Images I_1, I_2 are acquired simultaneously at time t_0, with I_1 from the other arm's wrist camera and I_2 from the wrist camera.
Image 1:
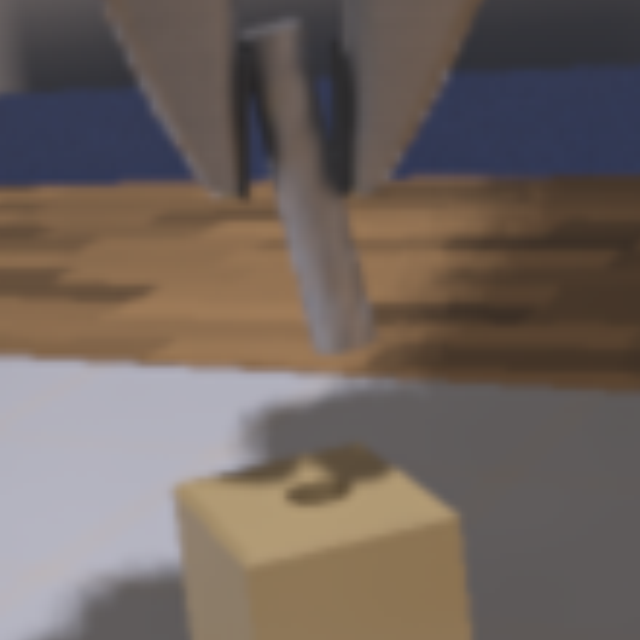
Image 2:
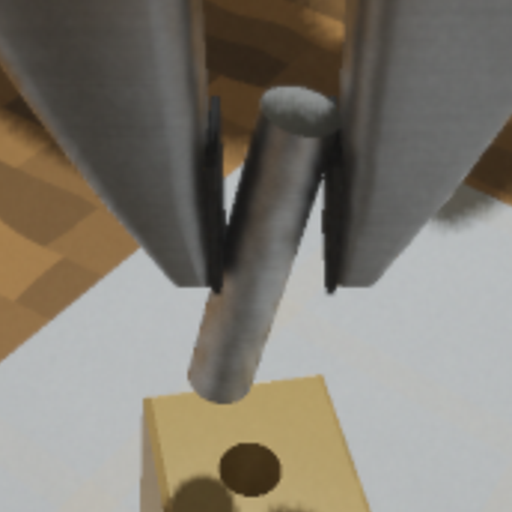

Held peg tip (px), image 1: [345, 343]
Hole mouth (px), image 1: [318, 492]
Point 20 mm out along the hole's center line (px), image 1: [298, 320]
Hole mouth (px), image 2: [250, 469]
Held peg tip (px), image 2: [219, 377]
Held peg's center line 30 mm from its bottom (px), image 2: [285, 163]
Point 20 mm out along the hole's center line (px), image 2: [267, 361]
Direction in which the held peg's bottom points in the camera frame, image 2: [-0.23, 0.72, 0.65]
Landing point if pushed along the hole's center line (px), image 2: [210, 466]
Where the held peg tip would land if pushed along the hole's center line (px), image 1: [361, 487]
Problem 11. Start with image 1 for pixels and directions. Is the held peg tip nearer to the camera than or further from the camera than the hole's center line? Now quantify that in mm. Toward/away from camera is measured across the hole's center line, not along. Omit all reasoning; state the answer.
Further, 0.3 mm
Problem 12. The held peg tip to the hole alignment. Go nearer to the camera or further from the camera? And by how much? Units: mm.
Nearer, 0.3 mm
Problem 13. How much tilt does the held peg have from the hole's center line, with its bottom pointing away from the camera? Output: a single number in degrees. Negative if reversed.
1
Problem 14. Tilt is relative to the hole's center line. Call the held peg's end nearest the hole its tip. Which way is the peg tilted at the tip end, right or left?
Right
